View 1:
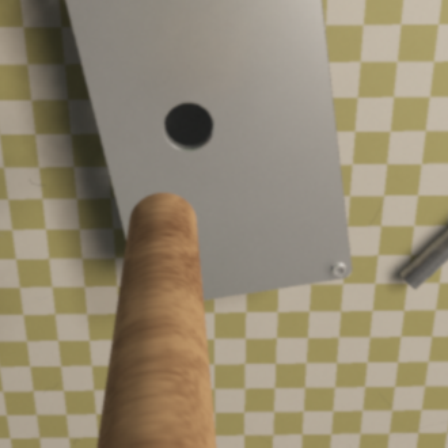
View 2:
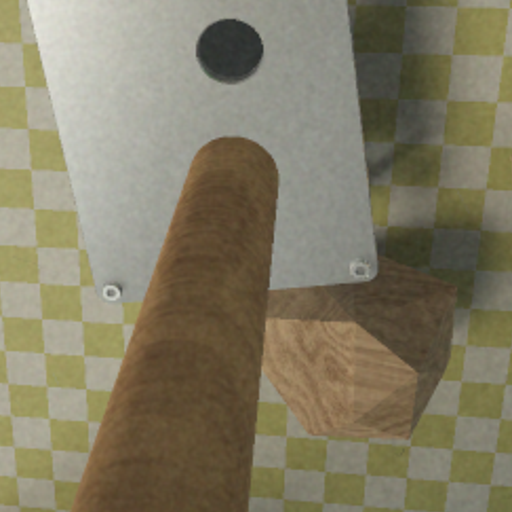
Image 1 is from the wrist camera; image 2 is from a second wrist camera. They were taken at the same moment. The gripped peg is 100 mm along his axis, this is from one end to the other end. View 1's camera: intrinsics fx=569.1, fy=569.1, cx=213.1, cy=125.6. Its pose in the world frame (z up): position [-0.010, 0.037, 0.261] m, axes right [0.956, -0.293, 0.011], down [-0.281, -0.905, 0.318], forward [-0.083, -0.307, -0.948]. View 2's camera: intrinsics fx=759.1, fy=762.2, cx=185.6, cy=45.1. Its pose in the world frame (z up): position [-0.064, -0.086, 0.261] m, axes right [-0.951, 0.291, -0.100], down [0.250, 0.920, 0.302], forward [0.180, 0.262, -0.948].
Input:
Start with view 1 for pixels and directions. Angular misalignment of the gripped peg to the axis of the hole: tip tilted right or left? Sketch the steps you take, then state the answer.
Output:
Tip at [163, 223]
50 mm back along its center line: [159, 370]
If it were straight, that would be at [140, 369]
The difference has a component of 18.3 px right
At about 6.1 px/mm, that's 18.3 / 6.1 = 3.0 mm
Its tail end leans asin(3.0 / 50) = 3° that way, so its tip points left
Answer: left

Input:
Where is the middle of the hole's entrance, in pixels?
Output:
[188, 127]

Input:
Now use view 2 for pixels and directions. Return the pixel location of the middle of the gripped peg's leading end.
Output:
[233, 177]

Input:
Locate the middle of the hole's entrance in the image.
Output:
[230, 51]

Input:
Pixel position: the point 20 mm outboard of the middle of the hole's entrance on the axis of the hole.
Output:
[226, 76]

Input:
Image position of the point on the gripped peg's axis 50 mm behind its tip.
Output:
[193, 364]

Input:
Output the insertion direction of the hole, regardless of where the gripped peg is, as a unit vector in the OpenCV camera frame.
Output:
[0.10, -0.30, 0.95]

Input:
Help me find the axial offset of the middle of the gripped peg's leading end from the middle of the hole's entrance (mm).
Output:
74.3 mm

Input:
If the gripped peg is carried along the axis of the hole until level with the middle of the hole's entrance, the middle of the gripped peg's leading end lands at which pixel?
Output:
[244, 52]

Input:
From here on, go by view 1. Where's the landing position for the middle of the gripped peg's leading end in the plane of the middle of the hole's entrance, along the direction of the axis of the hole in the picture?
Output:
[177, 127]

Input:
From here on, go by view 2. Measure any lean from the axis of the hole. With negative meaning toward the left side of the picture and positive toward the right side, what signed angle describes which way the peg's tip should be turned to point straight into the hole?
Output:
-3°

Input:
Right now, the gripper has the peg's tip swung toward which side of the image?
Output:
Right
